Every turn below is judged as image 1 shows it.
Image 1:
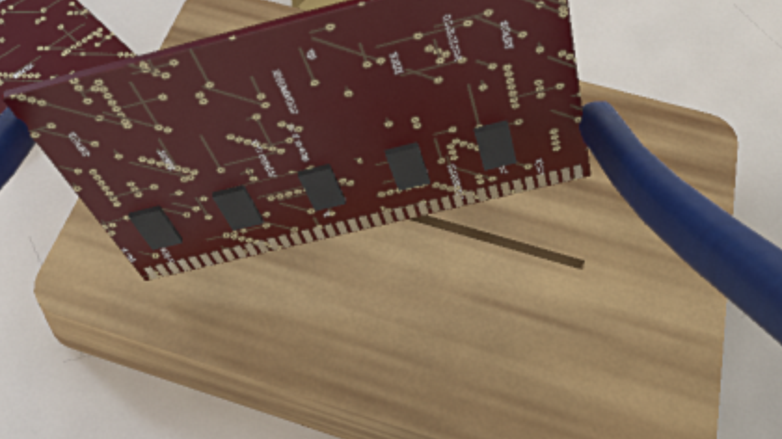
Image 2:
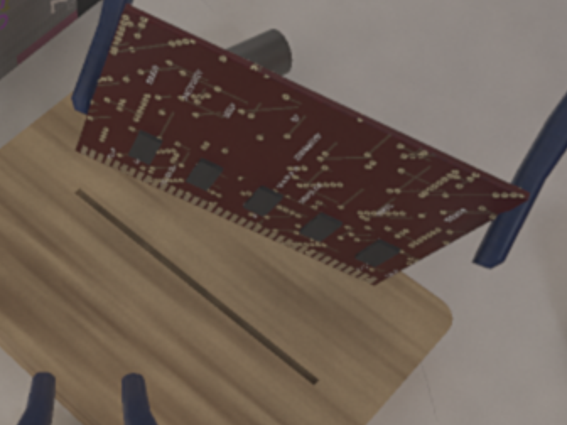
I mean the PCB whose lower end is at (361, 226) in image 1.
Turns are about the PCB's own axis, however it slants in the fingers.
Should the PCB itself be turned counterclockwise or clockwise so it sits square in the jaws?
clockwise

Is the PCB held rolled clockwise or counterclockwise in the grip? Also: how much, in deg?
6° counterclockwise
